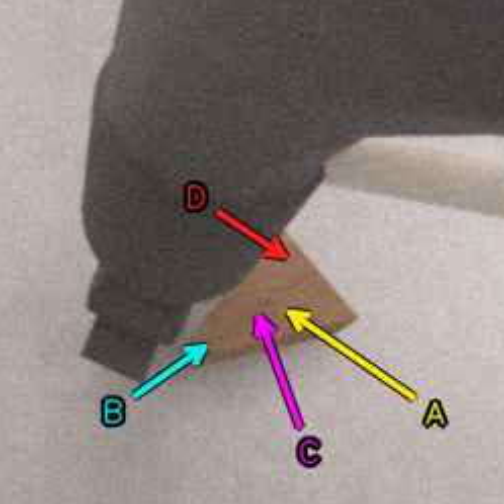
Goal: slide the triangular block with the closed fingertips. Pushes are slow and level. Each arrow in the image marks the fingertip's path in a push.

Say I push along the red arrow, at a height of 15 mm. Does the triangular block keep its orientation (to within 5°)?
No.
